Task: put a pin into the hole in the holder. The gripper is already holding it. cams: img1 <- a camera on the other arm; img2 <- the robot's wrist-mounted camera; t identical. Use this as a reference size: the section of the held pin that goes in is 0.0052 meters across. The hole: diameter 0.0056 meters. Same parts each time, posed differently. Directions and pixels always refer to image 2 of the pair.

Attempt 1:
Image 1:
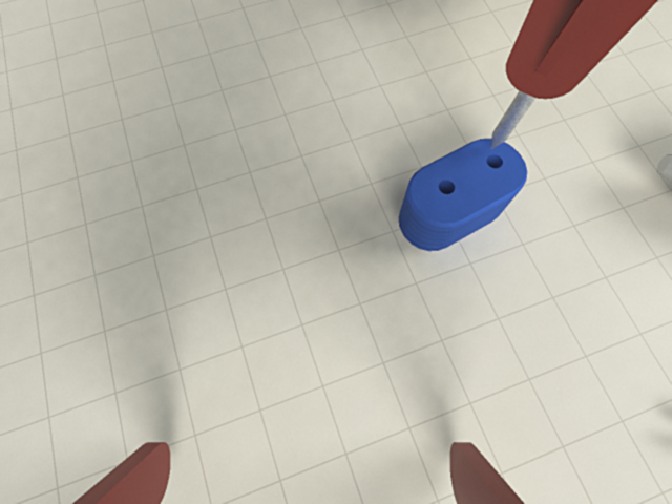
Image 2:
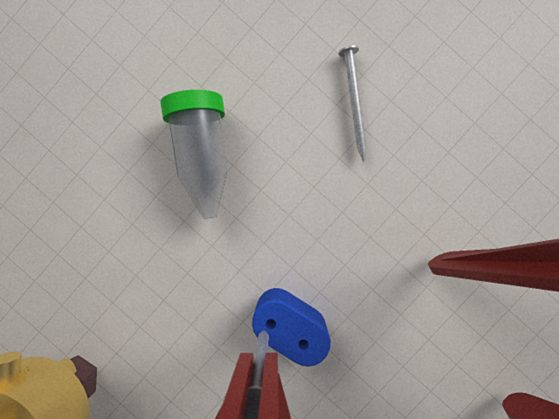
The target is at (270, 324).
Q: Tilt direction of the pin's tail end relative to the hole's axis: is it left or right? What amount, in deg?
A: 1 degree right
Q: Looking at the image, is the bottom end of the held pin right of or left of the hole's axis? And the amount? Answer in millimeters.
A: 2.9 mm left
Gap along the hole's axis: 1.5 mm

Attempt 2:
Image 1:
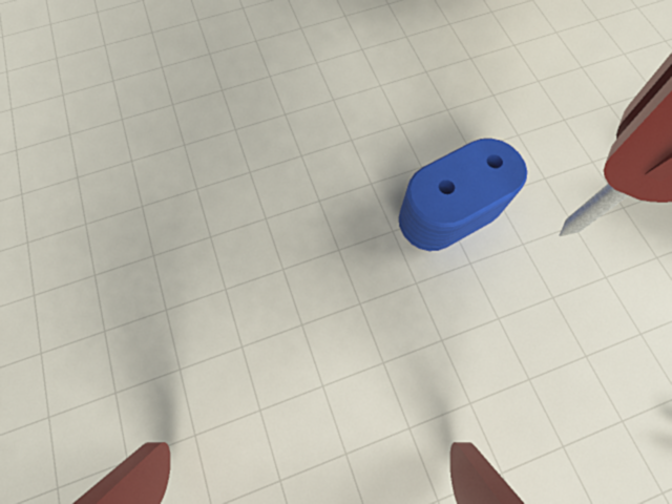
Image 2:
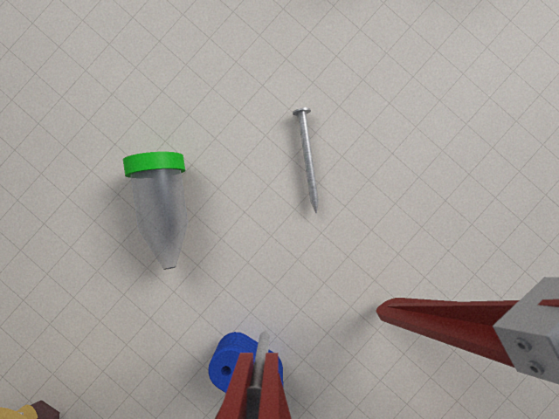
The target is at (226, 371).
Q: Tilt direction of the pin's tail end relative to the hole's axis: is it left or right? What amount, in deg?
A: 1 degree left
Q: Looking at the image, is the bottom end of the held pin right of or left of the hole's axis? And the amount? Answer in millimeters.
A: 15.6 mm right
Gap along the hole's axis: 9.5 mm

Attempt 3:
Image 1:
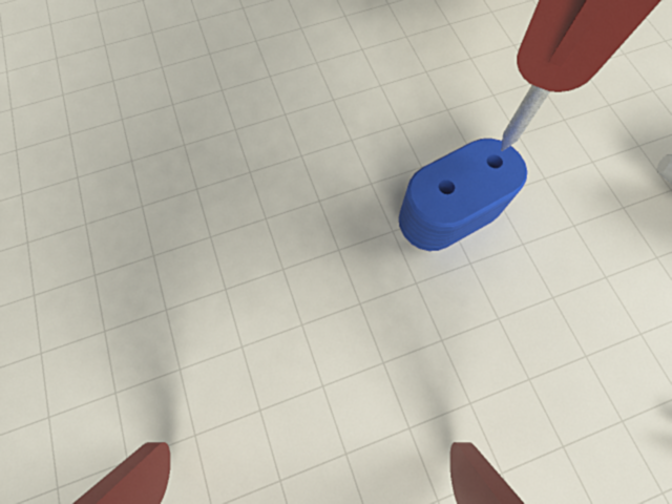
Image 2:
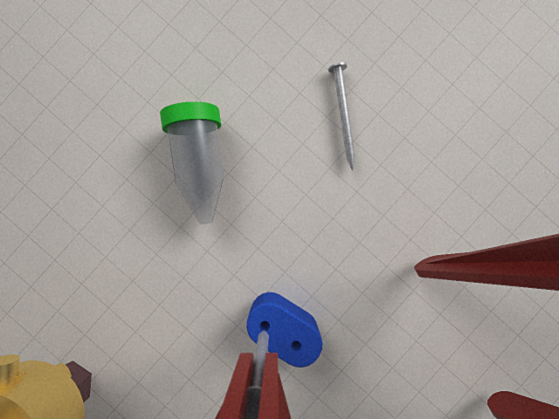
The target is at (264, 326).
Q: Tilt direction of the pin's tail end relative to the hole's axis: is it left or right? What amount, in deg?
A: 0 degrees
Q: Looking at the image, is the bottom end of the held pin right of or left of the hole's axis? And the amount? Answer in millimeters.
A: 0.0 mm
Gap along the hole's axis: 7.0 mm

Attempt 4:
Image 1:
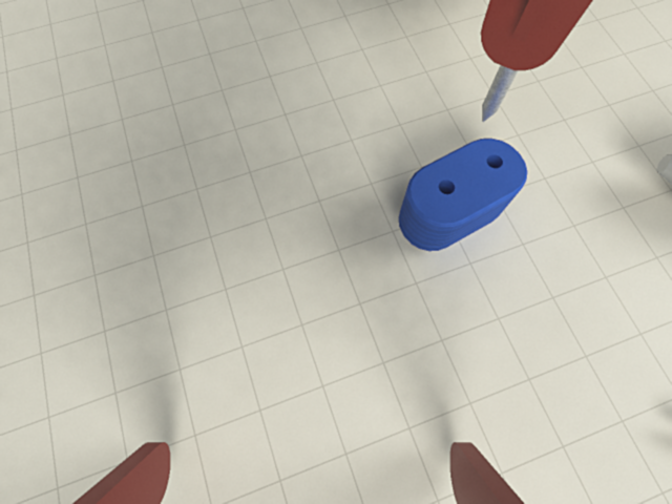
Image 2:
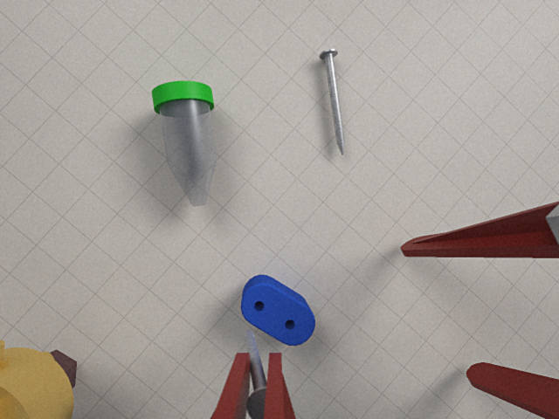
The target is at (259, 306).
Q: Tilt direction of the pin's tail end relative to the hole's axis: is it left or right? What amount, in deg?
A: 6 degrees right
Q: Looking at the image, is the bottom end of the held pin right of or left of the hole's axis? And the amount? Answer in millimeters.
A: 6.0 mm left
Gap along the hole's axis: 9.2 mm

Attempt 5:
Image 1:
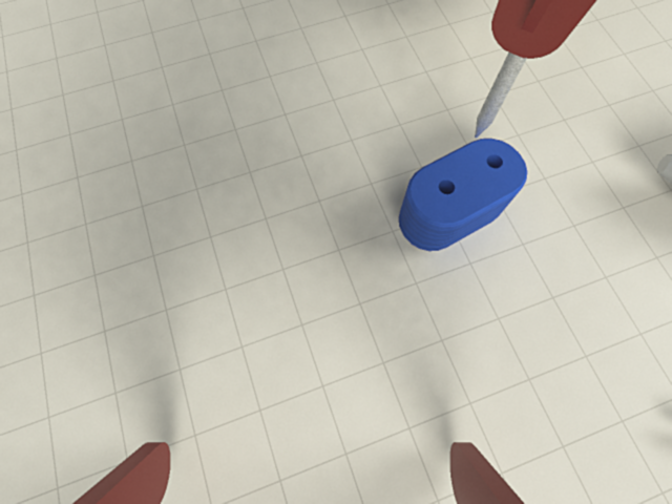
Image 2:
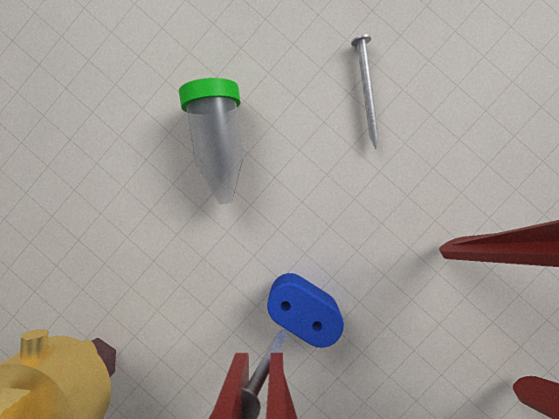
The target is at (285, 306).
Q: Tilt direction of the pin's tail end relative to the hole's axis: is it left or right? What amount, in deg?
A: 11 degrees left
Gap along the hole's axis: 7.6 mm

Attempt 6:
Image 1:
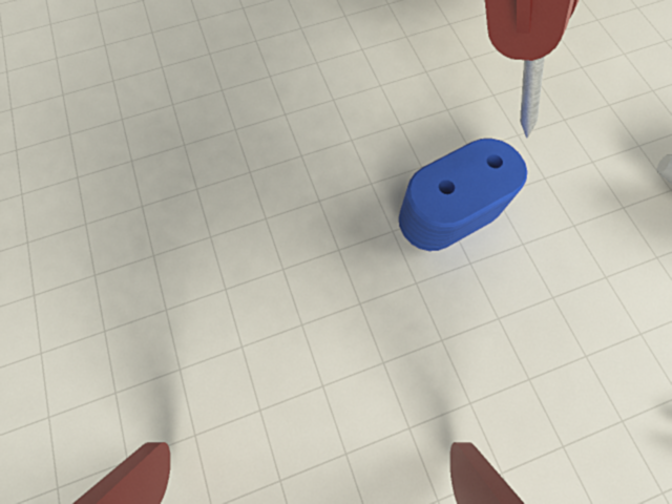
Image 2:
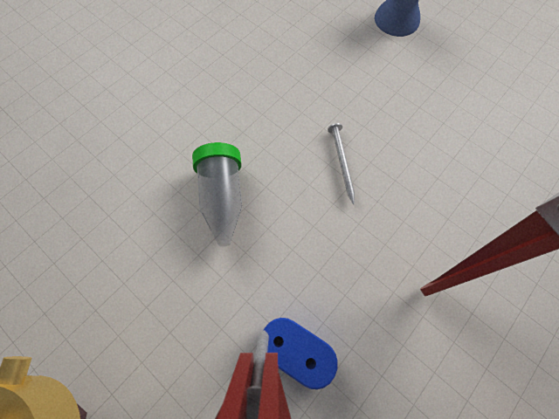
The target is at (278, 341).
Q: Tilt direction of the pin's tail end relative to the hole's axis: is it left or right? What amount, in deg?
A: 0 degrees
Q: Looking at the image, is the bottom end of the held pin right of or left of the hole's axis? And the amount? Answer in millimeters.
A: 7.5 mm left
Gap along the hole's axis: 8.3 mm
